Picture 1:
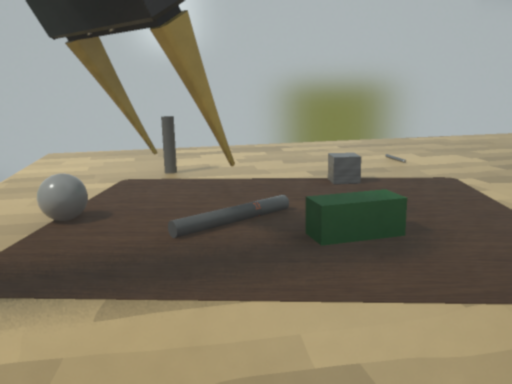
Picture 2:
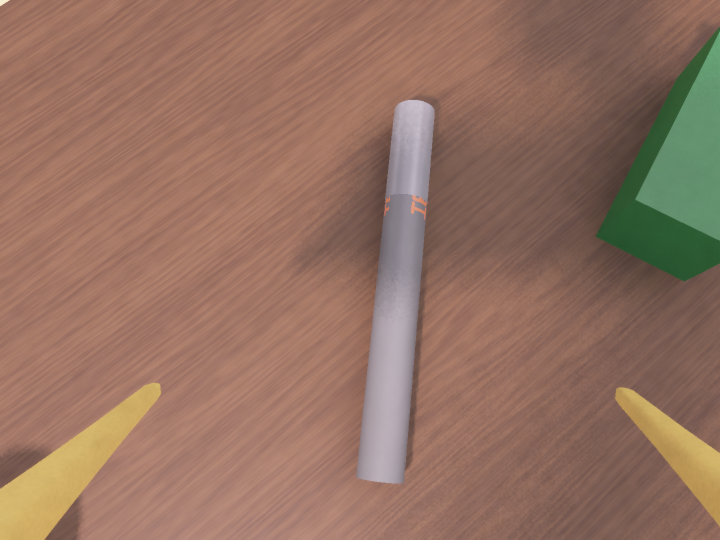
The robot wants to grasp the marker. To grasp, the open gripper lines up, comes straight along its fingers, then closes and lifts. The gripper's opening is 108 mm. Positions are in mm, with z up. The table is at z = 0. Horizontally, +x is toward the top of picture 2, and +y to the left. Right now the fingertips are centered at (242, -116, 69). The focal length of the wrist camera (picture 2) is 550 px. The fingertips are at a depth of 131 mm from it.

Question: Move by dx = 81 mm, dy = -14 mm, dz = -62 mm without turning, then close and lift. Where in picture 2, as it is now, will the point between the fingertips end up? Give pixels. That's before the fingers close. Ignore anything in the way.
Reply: (416, 188)

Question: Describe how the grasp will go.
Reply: It's held firmly, and lifts cleanly.

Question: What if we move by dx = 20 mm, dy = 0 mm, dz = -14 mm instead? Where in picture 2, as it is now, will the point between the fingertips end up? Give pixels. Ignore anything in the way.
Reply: (383, 319)

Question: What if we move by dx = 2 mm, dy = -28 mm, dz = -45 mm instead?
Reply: (474, 394)

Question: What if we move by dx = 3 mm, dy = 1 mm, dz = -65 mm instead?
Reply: (380, 395)

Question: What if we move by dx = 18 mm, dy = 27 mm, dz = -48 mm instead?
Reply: (301, 346)

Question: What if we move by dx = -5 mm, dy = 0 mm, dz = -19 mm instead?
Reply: (384, 415)

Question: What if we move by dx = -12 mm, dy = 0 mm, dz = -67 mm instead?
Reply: (384, 440)
